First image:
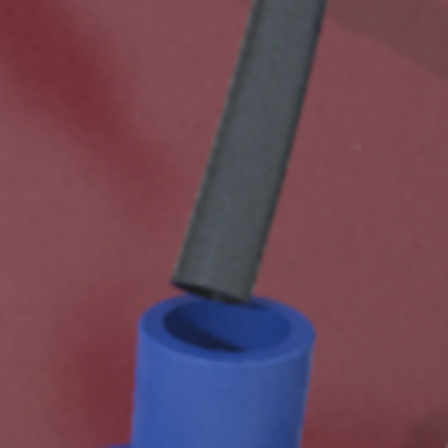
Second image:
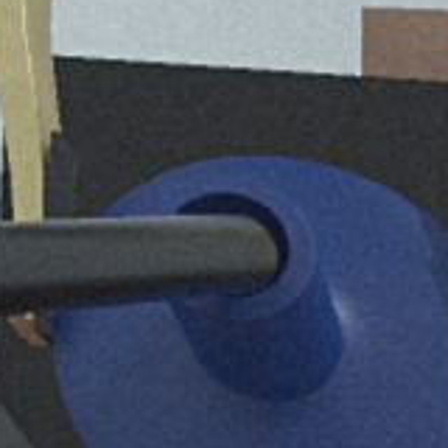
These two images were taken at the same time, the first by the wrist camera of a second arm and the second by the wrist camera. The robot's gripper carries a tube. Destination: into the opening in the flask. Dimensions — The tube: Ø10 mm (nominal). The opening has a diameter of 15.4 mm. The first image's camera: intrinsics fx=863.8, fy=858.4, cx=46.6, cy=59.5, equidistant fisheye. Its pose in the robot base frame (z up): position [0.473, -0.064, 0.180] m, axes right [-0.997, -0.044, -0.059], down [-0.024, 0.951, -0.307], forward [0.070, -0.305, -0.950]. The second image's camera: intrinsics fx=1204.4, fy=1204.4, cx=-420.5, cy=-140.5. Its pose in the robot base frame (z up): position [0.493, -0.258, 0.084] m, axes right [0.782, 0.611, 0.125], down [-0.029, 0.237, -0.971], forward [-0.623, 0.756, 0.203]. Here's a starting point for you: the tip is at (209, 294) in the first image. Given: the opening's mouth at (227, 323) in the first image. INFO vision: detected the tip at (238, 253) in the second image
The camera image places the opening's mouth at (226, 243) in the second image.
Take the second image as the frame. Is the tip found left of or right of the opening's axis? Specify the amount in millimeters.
right, 1.0 mm
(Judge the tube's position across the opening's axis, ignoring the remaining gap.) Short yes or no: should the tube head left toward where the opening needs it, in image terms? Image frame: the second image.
Yes
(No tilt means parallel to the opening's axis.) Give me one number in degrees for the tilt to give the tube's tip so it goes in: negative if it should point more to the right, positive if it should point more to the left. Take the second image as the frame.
+27°
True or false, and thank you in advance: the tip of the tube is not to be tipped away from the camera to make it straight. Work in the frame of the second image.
True
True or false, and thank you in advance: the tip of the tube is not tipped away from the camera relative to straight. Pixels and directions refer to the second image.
False
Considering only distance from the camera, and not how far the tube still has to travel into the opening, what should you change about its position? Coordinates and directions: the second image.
Move it farther from the camera
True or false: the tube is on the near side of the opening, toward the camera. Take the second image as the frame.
True
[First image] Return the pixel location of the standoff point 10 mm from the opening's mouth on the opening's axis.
(233, 245)
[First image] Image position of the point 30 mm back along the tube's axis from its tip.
(272, 72)
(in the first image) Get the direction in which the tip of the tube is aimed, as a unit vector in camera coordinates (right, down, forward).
[-0.33, 0.88, -0.34]
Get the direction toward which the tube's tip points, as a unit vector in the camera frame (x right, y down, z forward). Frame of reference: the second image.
[0.81, 0.15, 0.56]
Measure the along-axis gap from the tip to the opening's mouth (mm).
2.9 mm
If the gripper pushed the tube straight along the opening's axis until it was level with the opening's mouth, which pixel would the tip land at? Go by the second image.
(242, 262)
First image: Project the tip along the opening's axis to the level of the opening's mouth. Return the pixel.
(207, 316)
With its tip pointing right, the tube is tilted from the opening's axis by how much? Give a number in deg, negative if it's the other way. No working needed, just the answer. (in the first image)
-12
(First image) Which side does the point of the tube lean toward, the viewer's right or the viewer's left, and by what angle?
The viewer's left, 12°
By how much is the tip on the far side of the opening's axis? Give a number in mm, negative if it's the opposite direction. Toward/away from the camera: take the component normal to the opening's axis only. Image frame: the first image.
1.9
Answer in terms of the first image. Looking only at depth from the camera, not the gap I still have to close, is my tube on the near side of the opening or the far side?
It's on the far side.
